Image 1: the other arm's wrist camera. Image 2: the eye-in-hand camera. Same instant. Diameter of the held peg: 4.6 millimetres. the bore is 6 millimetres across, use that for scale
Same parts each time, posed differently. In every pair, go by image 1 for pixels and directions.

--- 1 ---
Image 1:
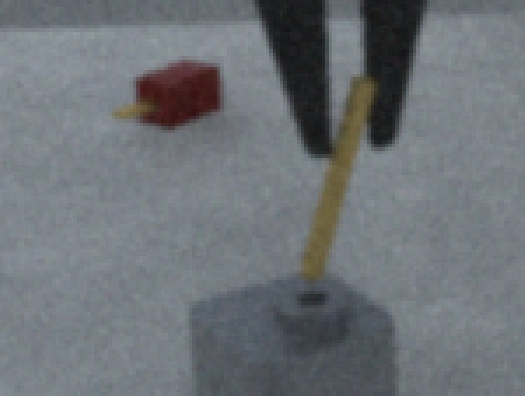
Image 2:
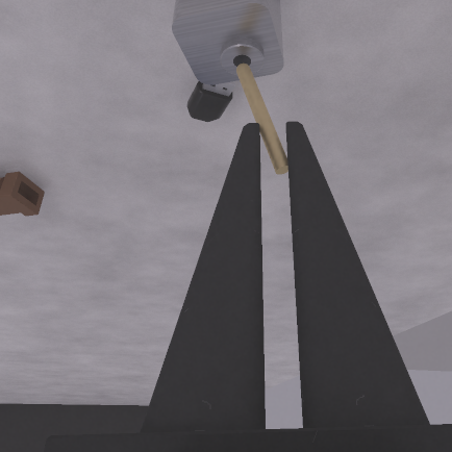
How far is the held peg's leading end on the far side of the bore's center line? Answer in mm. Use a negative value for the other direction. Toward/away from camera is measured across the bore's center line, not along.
1.2

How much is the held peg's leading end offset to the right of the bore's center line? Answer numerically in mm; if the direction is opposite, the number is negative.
-0.5

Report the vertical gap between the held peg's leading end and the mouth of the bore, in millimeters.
3.0 mm

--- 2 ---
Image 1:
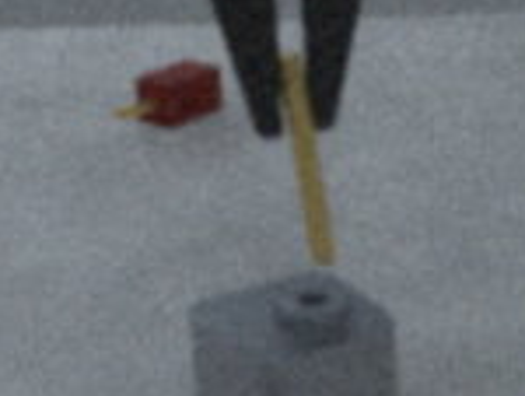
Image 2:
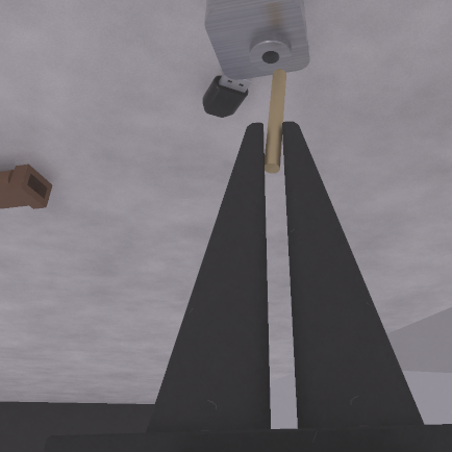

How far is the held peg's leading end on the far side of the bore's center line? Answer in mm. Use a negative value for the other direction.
0.7

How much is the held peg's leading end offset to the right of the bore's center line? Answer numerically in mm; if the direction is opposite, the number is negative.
2.7

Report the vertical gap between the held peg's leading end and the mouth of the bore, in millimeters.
6.4 mm

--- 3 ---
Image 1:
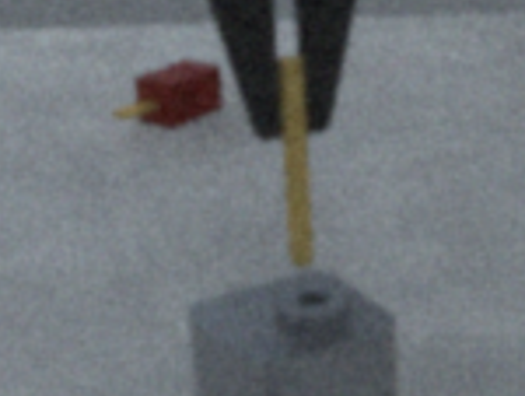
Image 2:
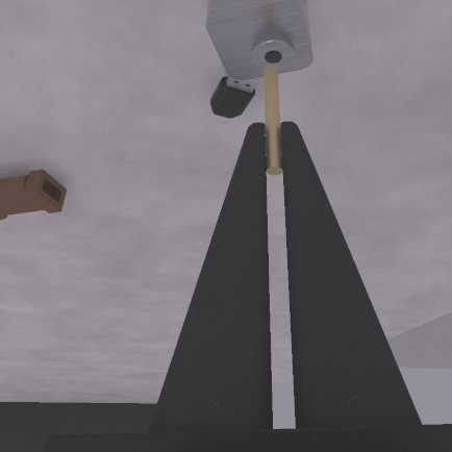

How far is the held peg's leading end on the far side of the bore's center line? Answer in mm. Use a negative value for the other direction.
1.6

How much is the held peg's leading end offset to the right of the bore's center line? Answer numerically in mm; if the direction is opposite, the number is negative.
-1.6

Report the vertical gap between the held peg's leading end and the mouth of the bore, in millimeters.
5.9 mm
